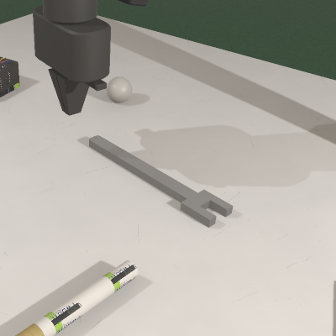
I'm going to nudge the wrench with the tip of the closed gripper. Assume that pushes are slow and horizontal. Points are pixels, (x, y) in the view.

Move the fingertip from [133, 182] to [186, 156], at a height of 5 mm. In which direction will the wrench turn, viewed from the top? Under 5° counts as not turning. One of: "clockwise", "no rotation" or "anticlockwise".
clockwise
